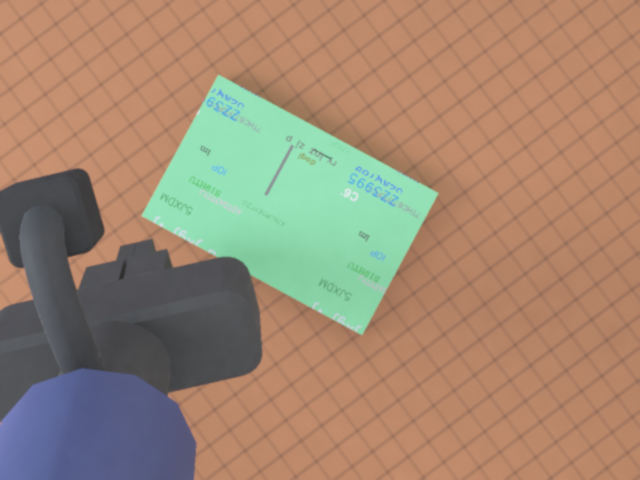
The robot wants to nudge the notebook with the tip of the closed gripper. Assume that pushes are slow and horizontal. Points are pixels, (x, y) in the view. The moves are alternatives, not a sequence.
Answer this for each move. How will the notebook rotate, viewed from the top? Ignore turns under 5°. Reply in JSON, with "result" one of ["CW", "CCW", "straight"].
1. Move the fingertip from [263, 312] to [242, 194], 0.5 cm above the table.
{"result": "CW"}
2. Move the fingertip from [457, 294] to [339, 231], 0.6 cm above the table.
{"result": "straight"}
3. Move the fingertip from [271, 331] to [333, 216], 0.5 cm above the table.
{"result": "CCW"}
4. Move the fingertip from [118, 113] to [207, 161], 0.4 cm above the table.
{"result": "straight"}
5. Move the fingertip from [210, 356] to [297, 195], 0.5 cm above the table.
{"result": "straight"}
